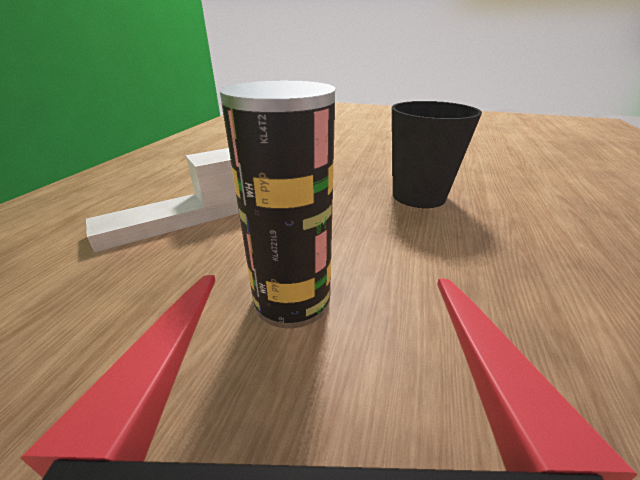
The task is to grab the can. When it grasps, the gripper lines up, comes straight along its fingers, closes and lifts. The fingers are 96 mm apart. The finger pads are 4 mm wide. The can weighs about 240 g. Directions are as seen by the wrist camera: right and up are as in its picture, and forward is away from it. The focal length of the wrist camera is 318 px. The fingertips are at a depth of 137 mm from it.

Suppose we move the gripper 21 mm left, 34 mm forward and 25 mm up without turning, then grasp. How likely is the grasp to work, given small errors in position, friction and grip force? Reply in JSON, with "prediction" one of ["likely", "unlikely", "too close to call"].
{"prediction": "too close to call"}
